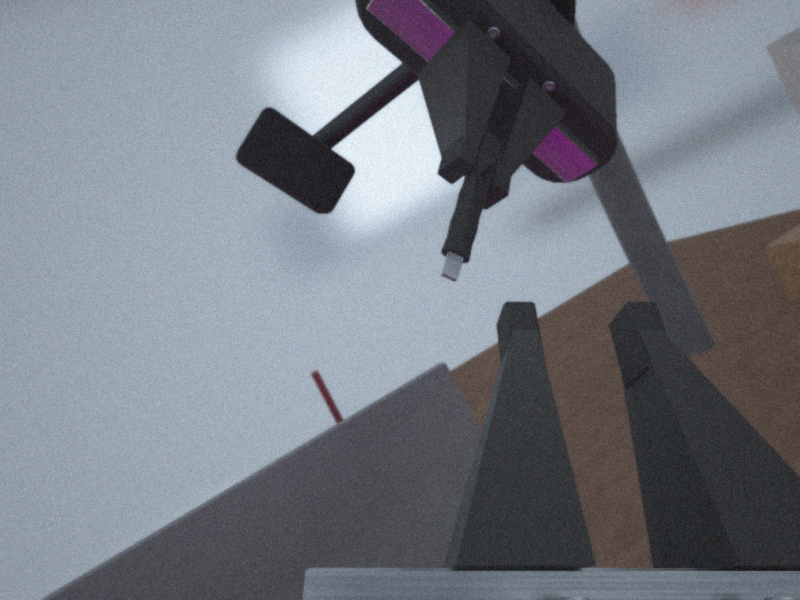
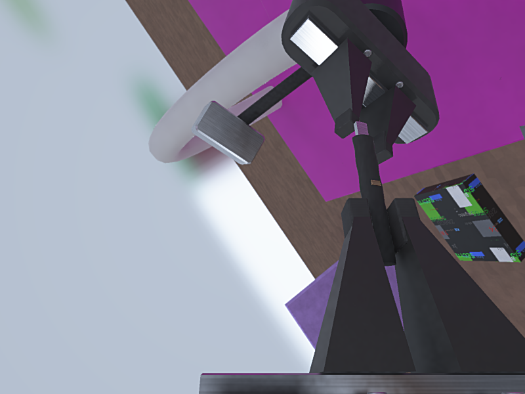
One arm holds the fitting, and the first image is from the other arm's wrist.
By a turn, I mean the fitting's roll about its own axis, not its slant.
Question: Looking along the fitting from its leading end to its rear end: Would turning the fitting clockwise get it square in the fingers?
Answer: yes

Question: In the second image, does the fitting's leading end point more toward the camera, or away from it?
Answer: away

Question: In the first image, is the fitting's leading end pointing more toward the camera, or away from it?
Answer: toward
